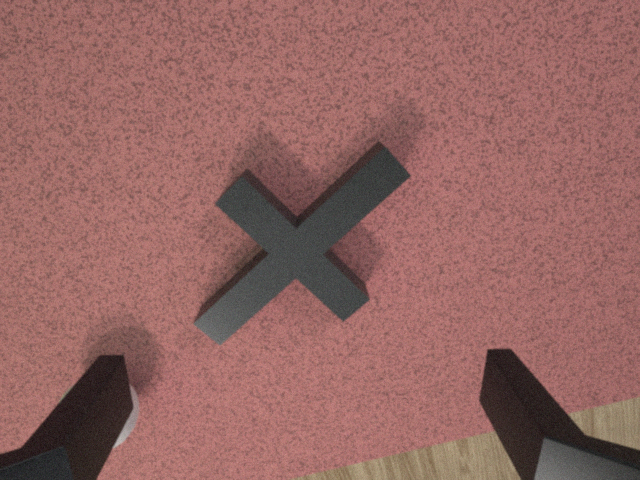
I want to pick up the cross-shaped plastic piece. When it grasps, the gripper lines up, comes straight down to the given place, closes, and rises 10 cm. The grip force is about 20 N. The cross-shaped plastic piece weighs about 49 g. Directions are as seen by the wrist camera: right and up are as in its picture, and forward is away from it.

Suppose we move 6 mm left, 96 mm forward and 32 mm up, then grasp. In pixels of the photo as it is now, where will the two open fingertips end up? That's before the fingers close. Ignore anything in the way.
[205, 247] and [393, 245]

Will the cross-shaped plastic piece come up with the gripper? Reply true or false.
true

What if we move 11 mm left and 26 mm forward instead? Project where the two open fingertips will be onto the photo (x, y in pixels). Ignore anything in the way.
[130, 355] and [416, 350]

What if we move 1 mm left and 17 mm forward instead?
[152, 363] and [458, 358]
